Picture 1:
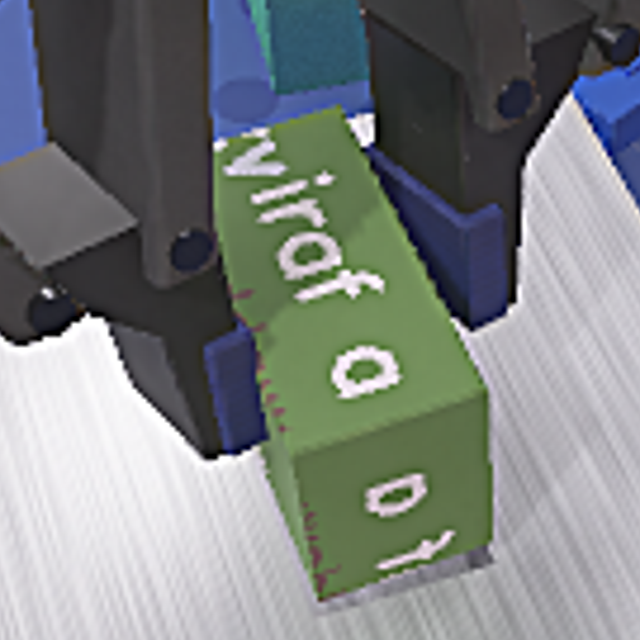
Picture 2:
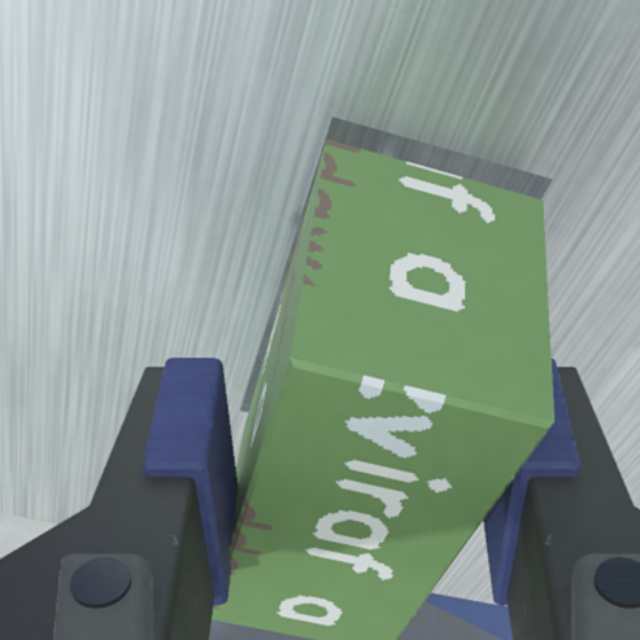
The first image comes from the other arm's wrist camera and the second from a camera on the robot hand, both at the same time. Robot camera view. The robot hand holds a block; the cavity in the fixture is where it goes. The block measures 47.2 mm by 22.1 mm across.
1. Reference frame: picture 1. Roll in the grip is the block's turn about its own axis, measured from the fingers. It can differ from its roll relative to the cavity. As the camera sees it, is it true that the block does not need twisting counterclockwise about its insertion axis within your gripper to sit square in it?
No
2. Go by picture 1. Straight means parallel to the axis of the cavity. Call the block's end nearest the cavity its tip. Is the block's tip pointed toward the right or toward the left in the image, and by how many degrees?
Toward the right, 2°
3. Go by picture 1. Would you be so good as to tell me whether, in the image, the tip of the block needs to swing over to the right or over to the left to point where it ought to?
It needs to swing 2° over to the left.
